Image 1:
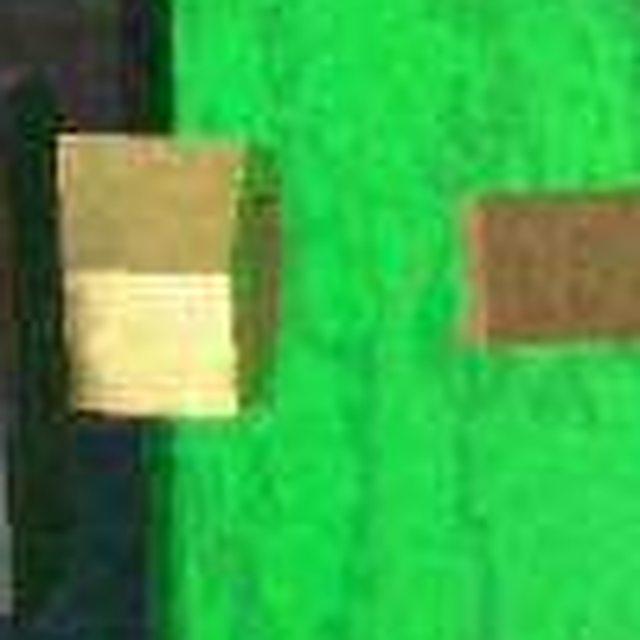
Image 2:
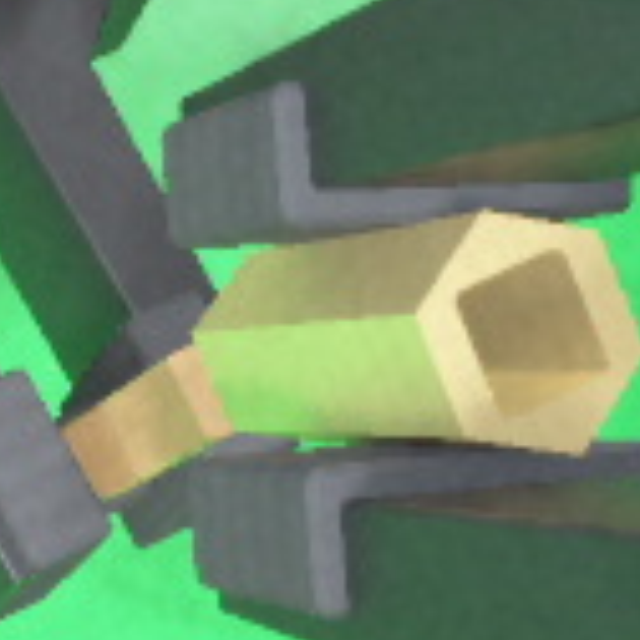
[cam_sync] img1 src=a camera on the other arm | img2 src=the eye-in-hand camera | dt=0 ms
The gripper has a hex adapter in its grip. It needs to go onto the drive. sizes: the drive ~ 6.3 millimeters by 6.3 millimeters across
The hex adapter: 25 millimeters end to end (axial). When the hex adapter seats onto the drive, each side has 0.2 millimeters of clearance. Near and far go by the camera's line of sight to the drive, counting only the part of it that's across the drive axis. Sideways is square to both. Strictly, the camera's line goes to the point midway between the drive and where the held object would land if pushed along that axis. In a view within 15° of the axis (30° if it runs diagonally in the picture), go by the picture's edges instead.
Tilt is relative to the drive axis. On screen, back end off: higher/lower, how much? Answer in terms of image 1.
Higher, 4.3°
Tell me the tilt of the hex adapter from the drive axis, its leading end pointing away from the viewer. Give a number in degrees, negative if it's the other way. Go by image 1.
-13.0
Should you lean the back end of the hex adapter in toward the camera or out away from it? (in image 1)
toward
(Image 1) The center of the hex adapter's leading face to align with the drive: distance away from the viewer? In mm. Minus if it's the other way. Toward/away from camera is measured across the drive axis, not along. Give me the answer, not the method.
0
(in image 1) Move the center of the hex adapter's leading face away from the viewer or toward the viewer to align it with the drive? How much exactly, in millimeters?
0 mm
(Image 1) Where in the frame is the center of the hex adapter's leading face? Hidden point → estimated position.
(262, 277)
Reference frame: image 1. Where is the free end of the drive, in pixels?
(472, 270)
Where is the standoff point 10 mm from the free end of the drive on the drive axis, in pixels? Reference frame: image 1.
(235, 281)
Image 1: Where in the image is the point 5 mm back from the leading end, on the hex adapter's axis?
(145, 273)
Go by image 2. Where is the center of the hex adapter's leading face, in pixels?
(283, 347)
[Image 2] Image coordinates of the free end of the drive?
(226, 381)
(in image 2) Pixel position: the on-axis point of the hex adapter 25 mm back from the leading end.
(528, 333)
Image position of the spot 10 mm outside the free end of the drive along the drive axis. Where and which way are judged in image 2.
(293, 341)
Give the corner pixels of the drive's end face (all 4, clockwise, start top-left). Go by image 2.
(165, 356), (241, 322), (286, 406), (210, 442)
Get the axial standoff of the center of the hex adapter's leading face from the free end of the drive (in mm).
9 mm
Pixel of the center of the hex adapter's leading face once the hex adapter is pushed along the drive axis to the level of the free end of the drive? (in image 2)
(225, 382)
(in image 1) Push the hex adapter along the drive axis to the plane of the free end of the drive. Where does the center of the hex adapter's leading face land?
(472, 267)
